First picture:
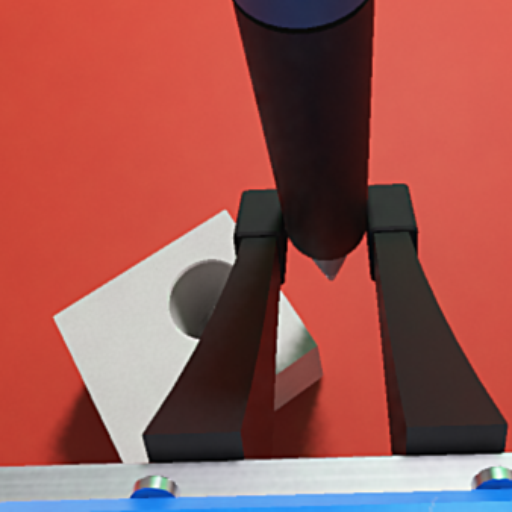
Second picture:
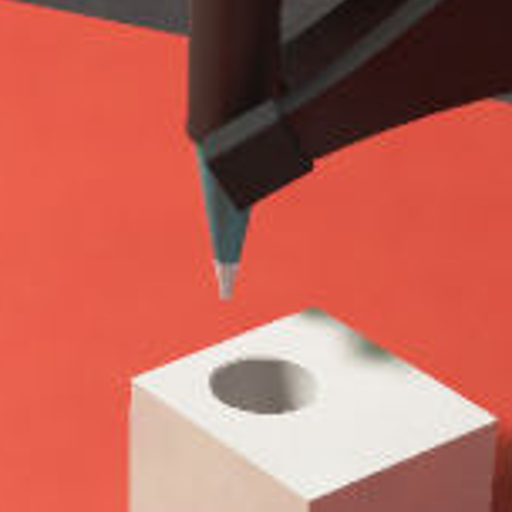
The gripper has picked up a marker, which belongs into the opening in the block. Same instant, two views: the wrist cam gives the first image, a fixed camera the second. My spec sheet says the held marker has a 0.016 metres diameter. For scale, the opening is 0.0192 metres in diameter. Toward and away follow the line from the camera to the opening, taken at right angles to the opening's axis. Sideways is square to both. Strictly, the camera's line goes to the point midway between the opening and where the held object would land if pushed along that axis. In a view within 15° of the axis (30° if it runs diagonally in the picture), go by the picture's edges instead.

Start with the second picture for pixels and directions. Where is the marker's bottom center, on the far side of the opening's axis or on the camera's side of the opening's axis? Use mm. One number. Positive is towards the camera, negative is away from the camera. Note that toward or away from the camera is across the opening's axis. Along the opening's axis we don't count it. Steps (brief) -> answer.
The second picture: bottom at (225, 298), opening at (266, 383)
The first picture: bottom at (331, 278), opening at (208, 299)
Let g be the gap along the axis, d the offset away from the second picture's camera, and s the offset to the right in the second picture
s ≈ -7.7 mm
In the second picture it looks 15.3 mm out along the axis: 0.85 g + 0.52 d = 15.3
In the first picture it looks -12.4 mm out along the axis: 0.35 g - 0.61 d - 0.71 s = -12.4
Solving: g = 0.1 mm, d = 29.3 mm
Final answer: -29.3
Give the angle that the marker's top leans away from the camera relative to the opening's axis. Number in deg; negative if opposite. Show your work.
If it were straight, the marker would be seen about 60° from end-on
It's seen about 60° from end-on
Its top leans 60 - 60 = 0°
Final answer: 0
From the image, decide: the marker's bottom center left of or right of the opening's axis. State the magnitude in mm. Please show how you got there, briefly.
Bottom at (225, 298), opening at (266, 383)
Gap along the axis ≈ 0.2 mm
Pushed straight in, it lands at (225, 298)
Its miss has a component of 43.2 px left
Scale that way ≈ 5.62 px/mm
Offset = 43.2 / 5.62 = 7.7 mm
Final answer: 7.7 mm left
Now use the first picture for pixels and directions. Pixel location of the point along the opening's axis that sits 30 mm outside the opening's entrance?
(179, 254)
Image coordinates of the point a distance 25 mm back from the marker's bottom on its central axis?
(327, 239)
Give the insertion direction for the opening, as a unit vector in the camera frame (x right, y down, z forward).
[0.05, 0.50, 0.87]
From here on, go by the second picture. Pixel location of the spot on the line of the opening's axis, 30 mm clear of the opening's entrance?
(271, 232)
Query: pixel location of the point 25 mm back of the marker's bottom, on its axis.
(229, 176)
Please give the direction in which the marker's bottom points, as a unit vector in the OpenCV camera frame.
[0.02, 0.82, 0.57]
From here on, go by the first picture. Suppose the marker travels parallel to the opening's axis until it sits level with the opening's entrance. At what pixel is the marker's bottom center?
(331, 278)
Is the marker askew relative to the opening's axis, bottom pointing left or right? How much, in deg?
0 degrees
